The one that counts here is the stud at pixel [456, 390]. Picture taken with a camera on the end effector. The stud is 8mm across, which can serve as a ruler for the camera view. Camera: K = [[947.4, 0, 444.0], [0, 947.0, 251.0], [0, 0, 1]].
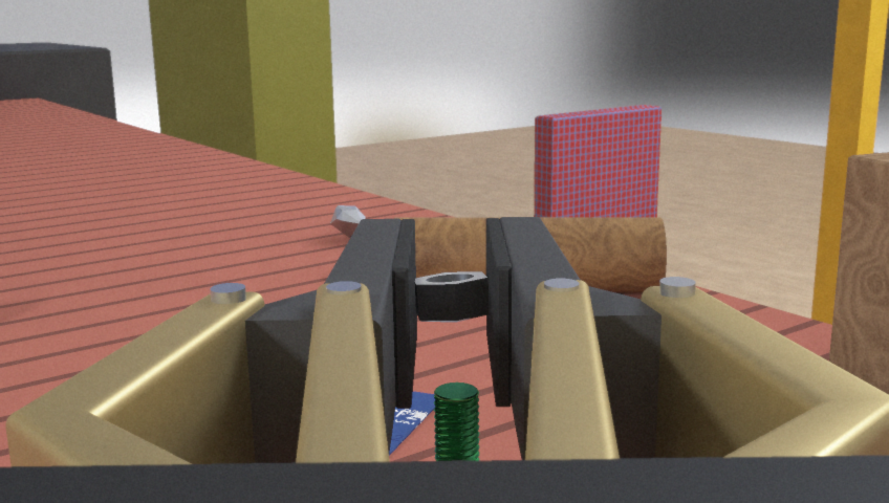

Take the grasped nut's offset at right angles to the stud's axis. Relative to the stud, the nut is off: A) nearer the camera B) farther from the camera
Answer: B
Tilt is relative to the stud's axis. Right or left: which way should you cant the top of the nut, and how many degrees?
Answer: Right, 4.2 degrees
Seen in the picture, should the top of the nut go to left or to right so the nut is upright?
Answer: right
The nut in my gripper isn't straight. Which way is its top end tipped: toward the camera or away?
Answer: Away from the camera.
